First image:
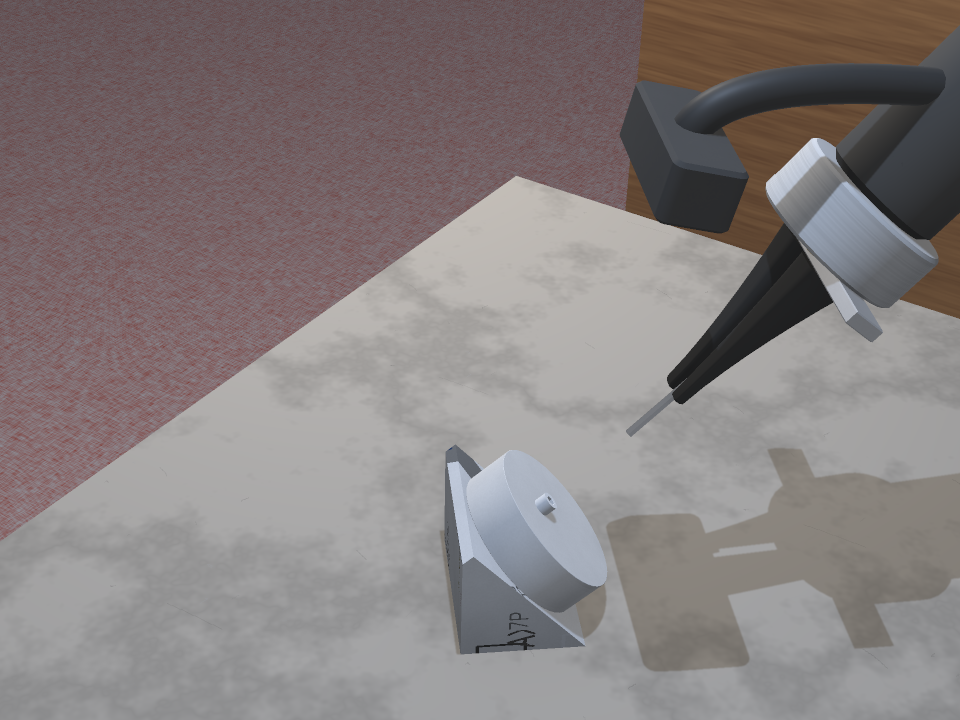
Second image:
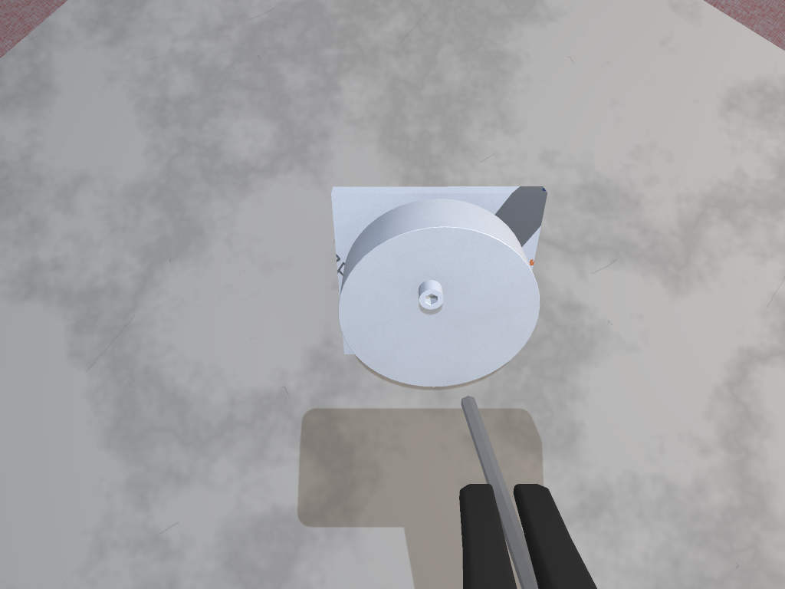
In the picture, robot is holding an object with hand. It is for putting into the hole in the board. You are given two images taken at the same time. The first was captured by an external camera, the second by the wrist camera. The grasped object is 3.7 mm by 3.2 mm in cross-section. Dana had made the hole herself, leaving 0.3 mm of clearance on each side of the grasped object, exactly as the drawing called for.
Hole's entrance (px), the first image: (550, 500)
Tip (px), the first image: (628, 433)
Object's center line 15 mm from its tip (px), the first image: (656, 410)
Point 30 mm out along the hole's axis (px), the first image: (607, 459)
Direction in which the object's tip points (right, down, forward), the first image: [-0.73, 0.65, 0.19]
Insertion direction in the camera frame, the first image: [-0.76, 0.58, 0.30]
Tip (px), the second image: (467, 400)
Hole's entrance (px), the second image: (431, 299)
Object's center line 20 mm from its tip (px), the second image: (491, 470)
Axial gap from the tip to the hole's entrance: 42.0 mm
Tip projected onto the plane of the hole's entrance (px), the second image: (450, 299)
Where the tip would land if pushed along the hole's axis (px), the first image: (548, 491)
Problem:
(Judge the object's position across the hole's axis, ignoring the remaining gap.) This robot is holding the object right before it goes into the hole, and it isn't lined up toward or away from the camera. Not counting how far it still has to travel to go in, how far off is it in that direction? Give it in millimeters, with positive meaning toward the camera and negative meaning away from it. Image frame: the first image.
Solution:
-4.9 mm
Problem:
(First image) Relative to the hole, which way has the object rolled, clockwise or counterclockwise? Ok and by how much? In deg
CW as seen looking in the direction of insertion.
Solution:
0°
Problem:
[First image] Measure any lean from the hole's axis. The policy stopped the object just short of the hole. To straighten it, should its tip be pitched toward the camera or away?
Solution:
Its tip should be pitched away from the camera.
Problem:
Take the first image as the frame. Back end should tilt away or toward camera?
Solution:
toward
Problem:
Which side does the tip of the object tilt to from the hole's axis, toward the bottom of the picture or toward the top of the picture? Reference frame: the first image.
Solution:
Down
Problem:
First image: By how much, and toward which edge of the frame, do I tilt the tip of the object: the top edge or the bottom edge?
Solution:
5° toward the top edge
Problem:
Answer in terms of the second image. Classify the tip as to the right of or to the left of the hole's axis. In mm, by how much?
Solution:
Right, 6.0 mm
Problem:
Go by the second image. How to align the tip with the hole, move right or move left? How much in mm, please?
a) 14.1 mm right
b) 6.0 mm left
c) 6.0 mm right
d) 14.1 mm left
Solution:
b
